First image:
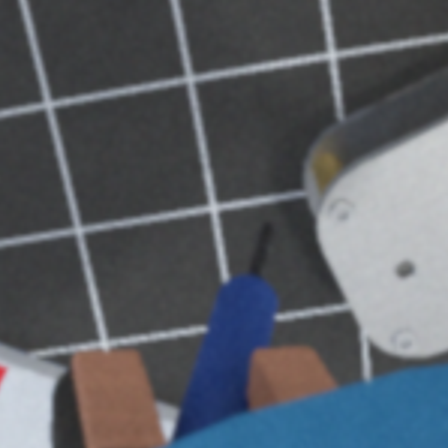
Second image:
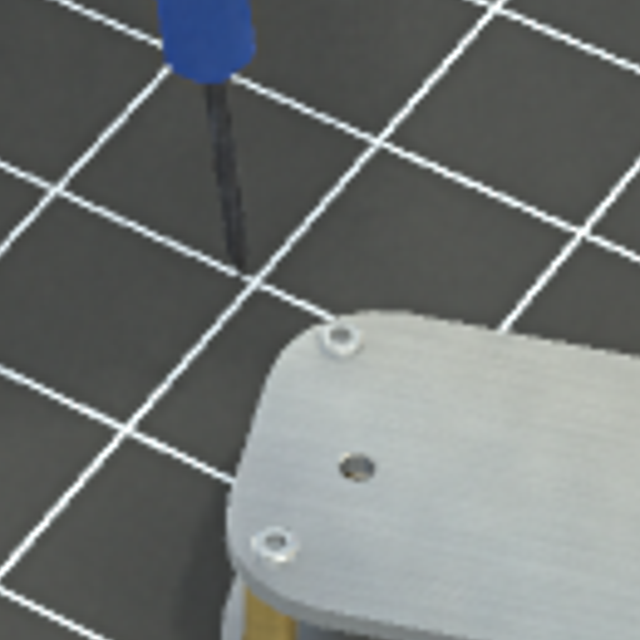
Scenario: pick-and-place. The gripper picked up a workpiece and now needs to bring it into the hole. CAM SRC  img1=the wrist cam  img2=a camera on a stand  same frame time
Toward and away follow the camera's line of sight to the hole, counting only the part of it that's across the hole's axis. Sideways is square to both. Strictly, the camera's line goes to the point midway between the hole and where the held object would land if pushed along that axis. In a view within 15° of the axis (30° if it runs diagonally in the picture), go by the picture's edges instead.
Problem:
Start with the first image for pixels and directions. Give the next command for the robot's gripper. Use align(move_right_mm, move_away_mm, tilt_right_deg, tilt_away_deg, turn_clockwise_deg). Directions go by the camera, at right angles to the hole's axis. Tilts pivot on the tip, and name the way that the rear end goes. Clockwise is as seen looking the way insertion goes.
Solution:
align(18.1, 16.6, 11, 5, 0)
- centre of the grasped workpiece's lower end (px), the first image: (269, 221)
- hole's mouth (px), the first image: (405, 270)
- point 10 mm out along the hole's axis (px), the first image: (418, 302)
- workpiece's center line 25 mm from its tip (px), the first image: (247, 300)
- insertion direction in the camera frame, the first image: [0.13, -0.49, 0.86]
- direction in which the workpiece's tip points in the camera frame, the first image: [0.34, -0.46, 0.82]
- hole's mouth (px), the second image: (357, 466)
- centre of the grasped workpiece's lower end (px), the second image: (241, 277)
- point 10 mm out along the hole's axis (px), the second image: (362, 392)
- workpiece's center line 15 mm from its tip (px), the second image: (223, 146)
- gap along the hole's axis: 1.6 mm
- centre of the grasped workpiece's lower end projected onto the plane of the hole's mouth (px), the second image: (240, 288)
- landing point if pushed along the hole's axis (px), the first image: (267, 216)
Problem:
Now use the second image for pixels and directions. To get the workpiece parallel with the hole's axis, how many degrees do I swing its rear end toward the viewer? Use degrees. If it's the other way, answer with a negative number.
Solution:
8.6
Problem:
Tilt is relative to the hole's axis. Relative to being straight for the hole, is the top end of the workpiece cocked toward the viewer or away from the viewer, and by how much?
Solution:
Away from the viewer, 8.6°
